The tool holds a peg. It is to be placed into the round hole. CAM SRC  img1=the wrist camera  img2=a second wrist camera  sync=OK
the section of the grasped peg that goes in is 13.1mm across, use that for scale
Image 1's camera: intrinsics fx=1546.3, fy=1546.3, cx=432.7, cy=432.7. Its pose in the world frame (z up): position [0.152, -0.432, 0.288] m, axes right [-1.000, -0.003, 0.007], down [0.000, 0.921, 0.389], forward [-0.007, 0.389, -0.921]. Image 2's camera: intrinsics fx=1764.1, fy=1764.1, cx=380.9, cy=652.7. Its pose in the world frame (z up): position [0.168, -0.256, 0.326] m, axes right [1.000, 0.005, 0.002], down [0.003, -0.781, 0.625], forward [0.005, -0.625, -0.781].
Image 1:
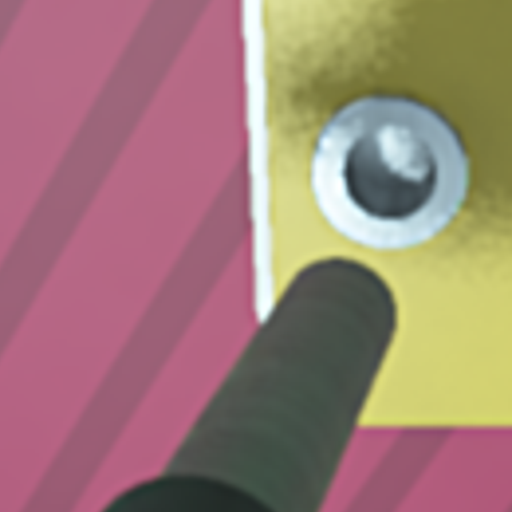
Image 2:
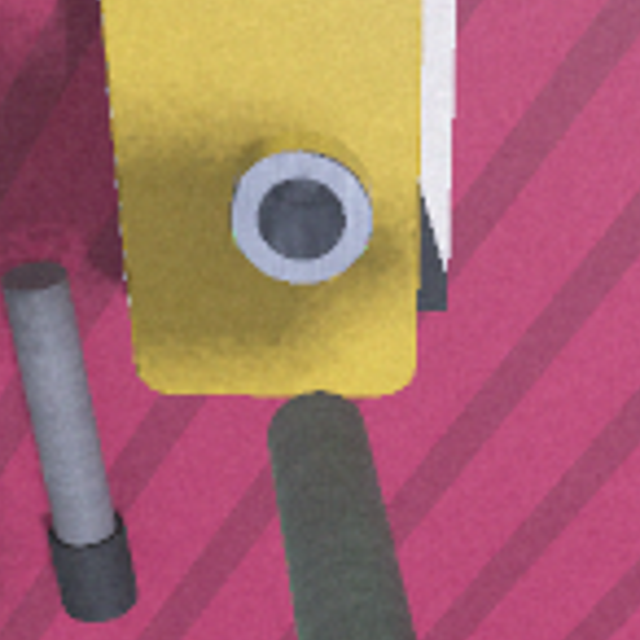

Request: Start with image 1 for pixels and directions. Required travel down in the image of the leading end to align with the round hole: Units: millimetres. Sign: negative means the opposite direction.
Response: 0.1
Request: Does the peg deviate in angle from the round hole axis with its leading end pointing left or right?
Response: right
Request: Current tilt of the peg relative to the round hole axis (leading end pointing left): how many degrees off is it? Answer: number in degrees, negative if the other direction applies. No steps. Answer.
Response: -7
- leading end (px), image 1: (339, 313)
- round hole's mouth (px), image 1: (389, 174)
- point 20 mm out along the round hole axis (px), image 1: (386, 209)
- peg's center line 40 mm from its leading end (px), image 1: (257, 465)
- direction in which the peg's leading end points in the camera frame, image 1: [0.12, -0.40, 0.91]
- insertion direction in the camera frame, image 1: [-0.01, -0.39, 0.92]
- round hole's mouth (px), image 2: (301, 219)
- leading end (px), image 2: (316, 434)
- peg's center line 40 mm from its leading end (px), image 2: (352, 615)
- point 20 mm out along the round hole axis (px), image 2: (296, 277)
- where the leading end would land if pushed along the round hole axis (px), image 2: (327, 220)
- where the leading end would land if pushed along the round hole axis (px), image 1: (361, 174)
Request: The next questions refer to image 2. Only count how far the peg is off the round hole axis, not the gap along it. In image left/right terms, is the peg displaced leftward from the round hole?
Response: No
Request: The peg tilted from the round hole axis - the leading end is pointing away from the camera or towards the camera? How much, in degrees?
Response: away, 1°
